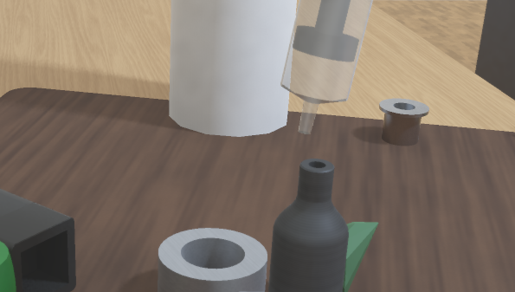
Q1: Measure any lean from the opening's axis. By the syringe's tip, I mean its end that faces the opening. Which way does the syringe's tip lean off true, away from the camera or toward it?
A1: Toward
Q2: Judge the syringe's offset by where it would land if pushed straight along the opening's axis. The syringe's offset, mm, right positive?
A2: -5 mm
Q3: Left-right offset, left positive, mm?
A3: 5 mm
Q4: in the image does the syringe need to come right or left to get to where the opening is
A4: right
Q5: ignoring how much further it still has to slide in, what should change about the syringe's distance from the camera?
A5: make it farther
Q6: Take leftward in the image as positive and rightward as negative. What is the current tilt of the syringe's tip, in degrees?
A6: 8°
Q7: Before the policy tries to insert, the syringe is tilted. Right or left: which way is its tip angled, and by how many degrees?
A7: Left, 8 degrees
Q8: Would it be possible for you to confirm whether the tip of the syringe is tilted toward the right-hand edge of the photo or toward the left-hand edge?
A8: It is tilted toward the left-hand edge.
